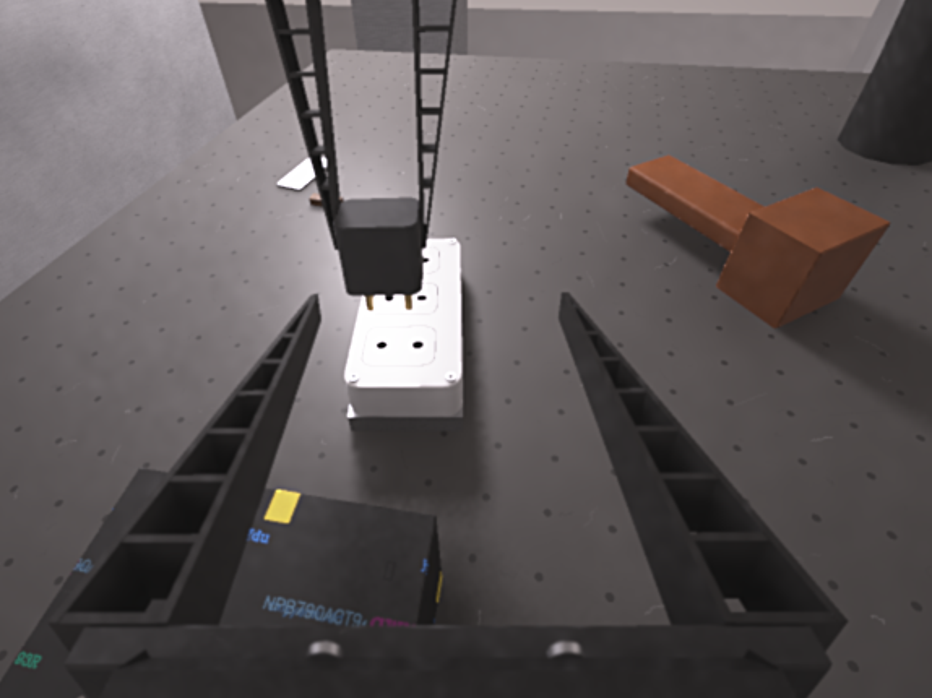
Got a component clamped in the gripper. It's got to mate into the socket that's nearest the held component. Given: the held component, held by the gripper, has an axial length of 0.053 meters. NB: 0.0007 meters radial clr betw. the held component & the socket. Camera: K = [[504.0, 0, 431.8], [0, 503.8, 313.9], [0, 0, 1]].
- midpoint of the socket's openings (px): [399, 345]
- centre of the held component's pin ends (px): [389, 309]
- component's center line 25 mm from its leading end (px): [384, 267]
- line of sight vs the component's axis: 51°
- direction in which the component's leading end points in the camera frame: [0.05, 0.77, 0.64]
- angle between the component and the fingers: 12°
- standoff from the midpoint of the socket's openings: 24.8 mm
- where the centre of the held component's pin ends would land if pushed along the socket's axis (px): [394, 346]
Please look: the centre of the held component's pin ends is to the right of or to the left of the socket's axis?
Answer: left
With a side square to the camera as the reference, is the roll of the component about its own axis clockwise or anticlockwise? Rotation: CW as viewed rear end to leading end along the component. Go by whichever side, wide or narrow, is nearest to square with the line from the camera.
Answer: clockwise
